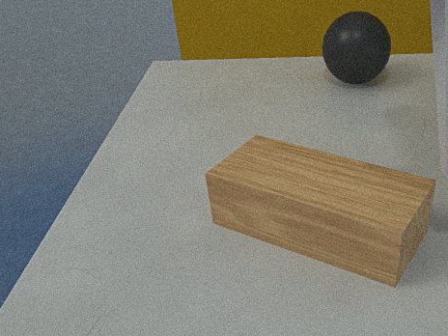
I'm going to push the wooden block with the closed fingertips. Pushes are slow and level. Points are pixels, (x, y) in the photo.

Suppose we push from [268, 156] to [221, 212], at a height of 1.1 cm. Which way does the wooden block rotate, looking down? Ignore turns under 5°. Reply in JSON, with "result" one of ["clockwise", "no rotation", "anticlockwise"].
{"result": "anticlockwise"}
